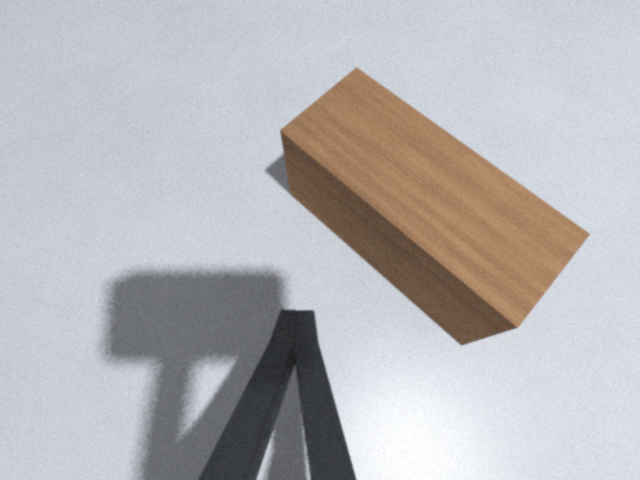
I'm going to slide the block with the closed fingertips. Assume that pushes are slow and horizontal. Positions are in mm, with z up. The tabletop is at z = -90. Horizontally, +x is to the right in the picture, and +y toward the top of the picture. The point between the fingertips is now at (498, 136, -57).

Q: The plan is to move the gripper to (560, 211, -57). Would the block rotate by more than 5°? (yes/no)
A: yes

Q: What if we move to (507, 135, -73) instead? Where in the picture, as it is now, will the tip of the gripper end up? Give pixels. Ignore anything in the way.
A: (323, 332)

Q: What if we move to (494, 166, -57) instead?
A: (289, 248)

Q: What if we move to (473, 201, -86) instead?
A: (253, 203)
